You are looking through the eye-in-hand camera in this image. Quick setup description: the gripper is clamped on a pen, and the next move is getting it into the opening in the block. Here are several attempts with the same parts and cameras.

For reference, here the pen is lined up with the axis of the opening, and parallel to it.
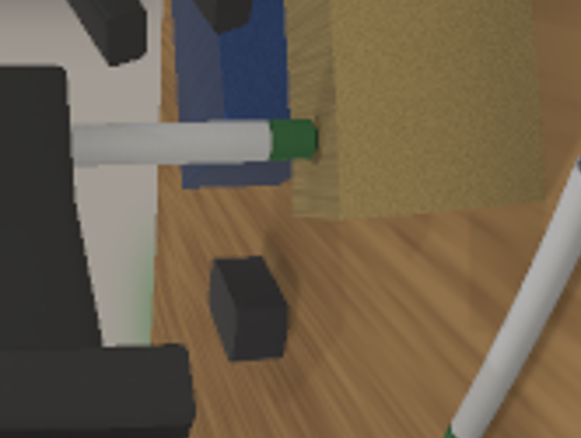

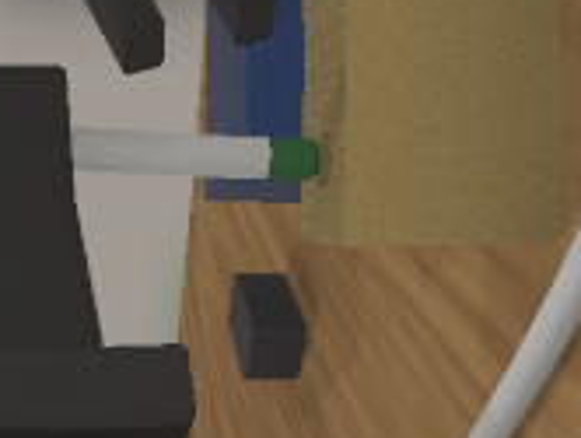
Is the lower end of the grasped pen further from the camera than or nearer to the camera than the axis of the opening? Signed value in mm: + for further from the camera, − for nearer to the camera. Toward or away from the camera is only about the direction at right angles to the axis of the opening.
+2.6

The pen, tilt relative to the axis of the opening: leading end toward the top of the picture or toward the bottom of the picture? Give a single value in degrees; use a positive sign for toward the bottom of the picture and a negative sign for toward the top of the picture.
+1
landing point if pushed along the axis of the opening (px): (320, 160)

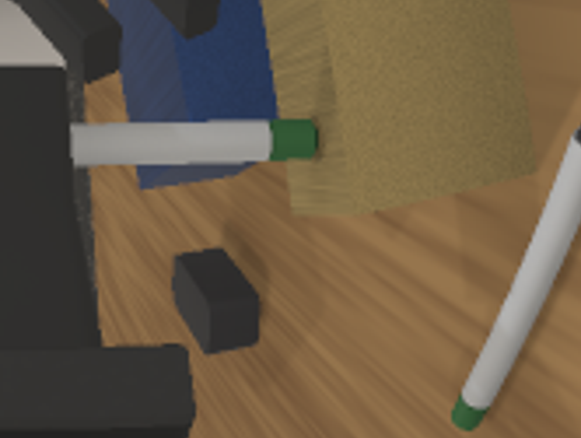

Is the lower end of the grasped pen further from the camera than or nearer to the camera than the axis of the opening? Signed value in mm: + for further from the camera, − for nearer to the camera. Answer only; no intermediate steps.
-2.5

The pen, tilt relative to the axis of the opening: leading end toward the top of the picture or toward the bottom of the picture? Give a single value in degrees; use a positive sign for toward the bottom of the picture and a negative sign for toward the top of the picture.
+7
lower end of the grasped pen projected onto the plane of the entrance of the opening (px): (318, 137)

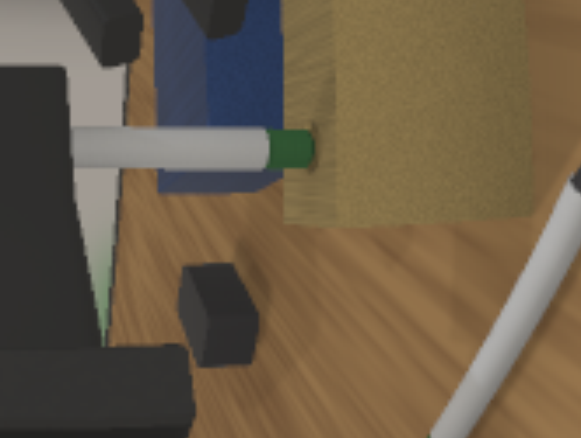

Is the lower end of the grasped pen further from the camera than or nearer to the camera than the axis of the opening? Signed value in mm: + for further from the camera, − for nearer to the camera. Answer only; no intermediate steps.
+0.2

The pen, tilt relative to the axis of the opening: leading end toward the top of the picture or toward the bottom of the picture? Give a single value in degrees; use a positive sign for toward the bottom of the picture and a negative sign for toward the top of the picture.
0
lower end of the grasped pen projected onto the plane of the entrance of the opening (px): (310, 148)

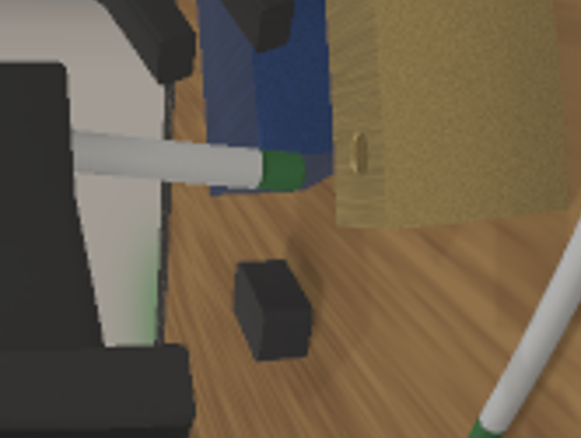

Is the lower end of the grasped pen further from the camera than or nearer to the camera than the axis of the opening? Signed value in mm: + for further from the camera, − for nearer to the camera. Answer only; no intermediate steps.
-4.7

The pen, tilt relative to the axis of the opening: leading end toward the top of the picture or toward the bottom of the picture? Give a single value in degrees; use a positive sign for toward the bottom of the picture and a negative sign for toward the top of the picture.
+7
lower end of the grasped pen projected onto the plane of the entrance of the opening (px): (368, 168)
